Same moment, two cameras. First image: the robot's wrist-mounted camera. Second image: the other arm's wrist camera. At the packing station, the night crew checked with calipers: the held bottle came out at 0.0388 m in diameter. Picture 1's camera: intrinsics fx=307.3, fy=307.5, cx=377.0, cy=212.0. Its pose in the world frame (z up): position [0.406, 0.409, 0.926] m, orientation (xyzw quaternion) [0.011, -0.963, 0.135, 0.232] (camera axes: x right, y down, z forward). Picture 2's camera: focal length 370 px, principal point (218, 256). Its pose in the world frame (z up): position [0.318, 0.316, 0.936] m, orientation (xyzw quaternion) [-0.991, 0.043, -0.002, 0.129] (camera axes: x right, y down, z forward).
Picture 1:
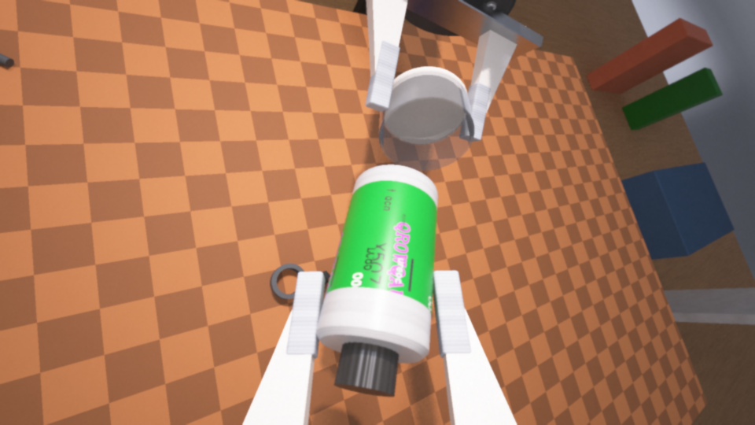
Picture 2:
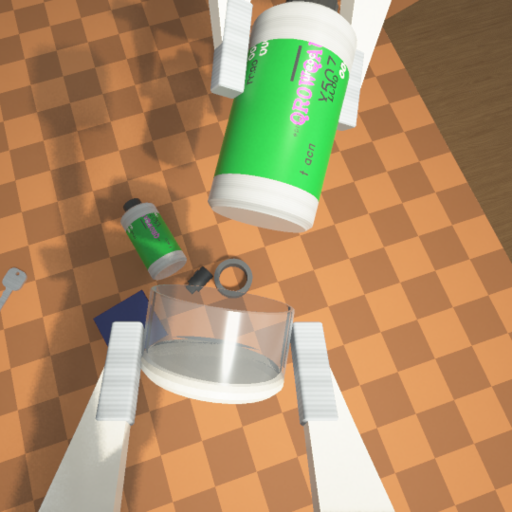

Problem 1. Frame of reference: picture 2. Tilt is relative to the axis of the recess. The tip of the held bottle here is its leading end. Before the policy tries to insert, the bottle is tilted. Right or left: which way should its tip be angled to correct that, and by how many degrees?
Right, 6 degrees
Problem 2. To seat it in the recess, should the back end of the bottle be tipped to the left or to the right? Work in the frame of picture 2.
left
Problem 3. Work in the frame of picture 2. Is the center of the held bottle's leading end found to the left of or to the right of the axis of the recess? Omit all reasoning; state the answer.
Right
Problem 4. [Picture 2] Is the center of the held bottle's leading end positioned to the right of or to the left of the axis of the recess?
Right
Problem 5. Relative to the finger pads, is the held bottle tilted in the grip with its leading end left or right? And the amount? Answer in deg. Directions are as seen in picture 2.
9 degrees left
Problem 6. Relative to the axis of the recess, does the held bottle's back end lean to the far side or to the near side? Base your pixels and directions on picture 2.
Far side
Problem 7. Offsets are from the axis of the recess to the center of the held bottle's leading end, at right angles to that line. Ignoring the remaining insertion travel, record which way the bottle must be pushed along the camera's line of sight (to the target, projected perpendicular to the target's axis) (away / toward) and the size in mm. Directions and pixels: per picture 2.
Toward, 14 mm
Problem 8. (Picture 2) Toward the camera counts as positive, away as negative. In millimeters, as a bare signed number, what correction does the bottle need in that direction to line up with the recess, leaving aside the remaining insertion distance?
14
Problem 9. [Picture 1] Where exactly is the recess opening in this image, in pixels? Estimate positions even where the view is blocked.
(425, 138)
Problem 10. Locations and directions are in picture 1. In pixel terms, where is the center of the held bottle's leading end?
(395, 191)
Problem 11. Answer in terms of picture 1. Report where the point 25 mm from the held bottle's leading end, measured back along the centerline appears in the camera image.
(388, 236)
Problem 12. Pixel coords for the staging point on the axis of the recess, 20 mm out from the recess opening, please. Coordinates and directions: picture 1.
(428, 167)
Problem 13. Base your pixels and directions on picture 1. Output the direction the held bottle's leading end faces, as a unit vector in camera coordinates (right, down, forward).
[0.16, -0.80, 0.58]
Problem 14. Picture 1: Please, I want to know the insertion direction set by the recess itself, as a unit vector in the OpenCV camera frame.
[0.04, -0.81, 0.58]
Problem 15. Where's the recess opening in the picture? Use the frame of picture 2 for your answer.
(222, 296)
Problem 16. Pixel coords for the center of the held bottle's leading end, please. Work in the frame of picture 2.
(257, 220)
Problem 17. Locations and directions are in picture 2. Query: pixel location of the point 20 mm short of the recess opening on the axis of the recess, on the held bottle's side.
(231, 236)
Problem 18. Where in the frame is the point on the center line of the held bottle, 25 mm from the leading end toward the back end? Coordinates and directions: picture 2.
(274, 154)
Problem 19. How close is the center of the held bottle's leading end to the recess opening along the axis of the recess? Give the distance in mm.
28 mm
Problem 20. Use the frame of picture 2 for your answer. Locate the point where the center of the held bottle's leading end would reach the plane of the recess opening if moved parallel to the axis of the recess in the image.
(246, 295)
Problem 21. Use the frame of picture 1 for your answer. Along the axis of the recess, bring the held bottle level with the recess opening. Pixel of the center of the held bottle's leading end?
(396, 150)
